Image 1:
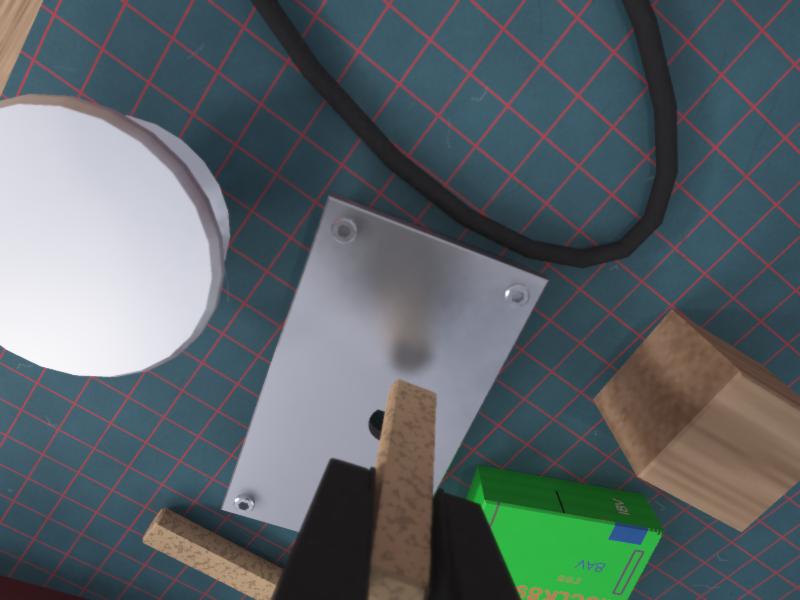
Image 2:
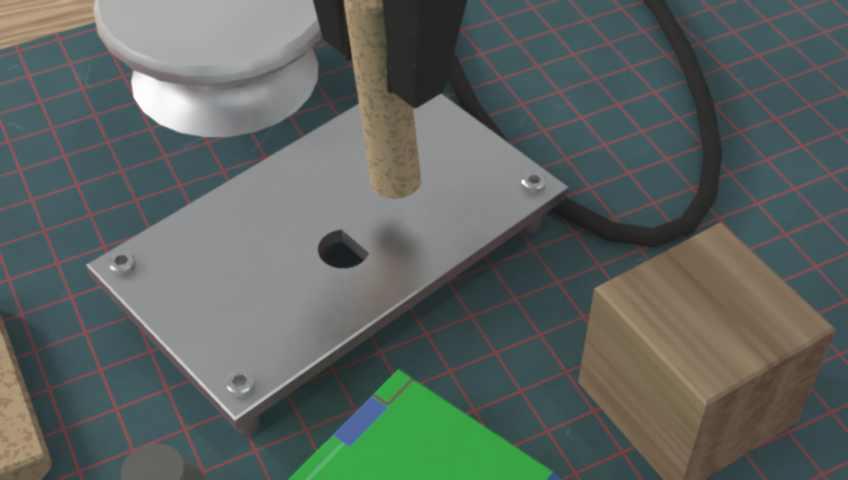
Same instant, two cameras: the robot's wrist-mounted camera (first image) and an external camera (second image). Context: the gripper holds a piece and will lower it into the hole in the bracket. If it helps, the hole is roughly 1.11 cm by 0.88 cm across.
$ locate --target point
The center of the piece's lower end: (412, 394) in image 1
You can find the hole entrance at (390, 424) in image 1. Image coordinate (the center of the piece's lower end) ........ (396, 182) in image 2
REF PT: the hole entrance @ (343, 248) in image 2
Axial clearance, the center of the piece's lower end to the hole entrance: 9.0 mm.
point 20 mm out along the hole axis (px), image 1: (388, 480)
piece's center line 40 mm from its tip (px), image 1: (397, 537)
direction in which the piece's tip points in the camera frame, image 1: [0.08, -0.41, 0.91]
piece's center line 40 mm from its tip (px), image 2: (377, 33)
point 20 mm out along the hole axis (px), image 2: (339, 183)
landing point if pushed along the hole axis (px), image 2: (397, 211)
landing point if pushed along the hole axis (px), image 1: (411, 374)

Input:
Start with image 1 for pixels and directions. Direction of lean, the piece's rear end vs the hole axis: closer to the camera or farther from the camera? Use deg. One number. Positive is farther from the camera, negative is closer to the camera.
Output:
1

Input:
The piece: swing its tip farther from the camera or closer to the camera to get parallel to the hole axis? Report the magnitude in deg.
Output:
farther, 1°

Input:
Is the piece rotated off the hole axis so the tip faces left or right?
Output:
right

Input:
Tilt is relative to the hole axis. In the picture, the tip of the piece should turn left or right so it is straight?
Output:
left

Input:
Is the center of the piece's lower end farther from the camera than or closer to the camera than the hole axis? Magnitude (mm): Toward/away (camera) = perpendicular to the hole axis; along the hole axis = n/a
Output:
closer, 14.7 mm

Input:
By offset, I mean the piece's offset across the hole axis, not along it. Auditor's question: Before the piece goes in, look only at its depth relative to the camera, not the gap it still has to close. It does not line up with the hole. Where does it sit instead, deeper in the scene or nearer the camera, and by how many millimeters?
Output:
Nearer the camera, 14.7 mm
